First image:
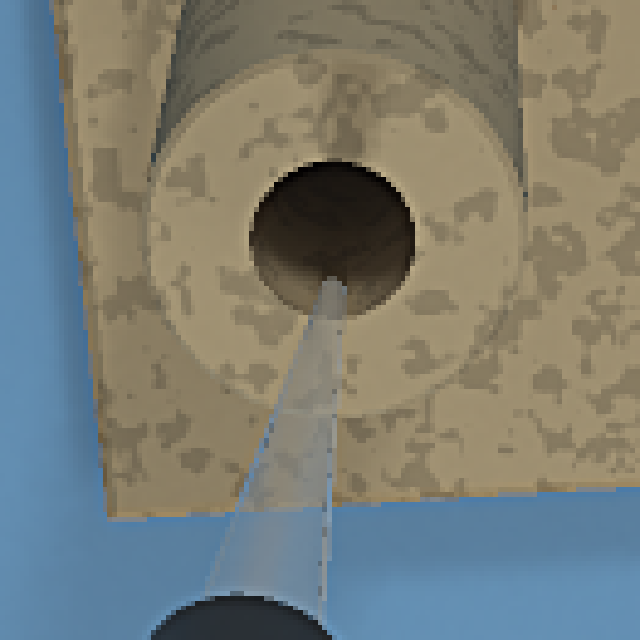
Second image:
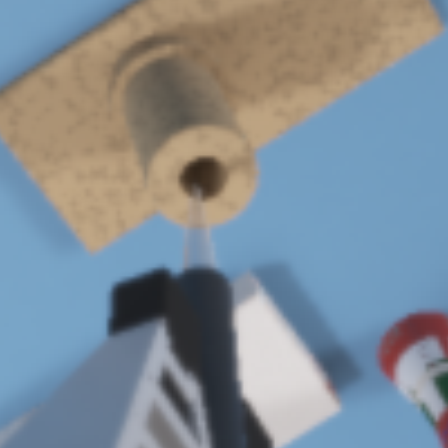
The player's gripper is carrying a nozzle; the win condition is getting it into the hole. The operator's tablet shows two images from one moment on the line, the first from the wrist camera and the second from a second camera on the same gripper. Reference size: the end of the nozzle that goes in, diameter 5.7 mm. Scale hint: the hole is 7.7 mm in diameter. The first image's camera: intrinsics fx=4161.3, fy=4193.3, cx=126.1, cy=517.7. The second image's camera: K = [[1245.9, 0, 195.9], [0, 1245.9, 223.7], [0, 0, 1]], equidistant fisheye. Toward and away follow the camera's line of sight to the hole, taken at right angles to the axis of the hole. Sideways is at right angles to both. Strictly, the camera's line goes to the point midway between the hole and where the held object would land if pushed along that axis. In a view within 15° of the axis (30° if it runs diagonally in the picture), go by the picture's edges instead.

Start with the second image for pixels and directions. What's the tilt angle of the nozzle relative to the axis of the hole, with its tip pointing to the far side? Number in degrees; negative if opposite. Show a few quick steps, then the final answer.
Tip at x=196, y=188
50 mm back along its center line: x=203, y=362
If it were straight, that would be at x=266, y=362
The difference has a component of 21.4 px to the near side
At about 6.72 px/mm, that's 21.4 / 6.72 = 3.2 mm
Its back end leans asin(3.2 / 50) = 4° that way, so its tip points to the far side
Answer: 4

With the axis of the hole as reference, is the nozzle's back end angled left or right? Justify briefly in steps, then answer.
Tip at x=196, y=188
50 mm back along its center line: x=203, y=362
If it were straight, that would be at x=266, y=362
The difference has a component of 57.8 px left
At about 8.23 px/mm, that's 57.8 / 8.23 = 7.0 mm
Its back end leans asin(7.0 / 50) = 8° that way, so its tip points right
Answer: Left

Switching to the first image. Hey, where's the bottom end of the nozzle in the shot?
x=333, y=288

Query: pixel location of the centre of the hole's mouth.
x=333, y=240

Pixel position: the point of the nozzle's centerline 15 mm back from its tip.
x=297, y=452

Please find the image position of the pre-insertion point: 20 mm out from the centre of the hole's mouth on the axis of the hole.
x=321, y=401

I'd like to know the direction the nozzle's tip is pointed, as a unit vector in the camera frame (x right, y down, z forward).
[0.15, -0.51, 0.85]

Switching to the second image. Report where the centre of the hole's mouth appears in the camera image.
x=203, y=178

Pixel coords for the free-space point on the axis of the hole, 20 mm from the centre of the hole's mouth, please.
x=228, y=236

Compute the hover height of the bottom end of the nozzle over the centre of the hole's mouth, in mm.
1.7

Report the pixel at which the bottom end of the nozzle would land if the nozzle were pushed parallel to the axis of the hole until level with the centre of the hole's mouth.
x=194, y=184

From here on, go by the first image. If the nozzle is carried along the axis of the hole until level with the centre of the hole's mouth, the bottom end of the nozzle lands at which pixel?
x=334, y=275

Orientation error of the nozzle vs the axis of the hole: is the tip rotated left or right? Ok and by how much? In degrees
4 degrees right

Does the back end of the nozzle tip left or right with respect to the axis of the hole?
Left
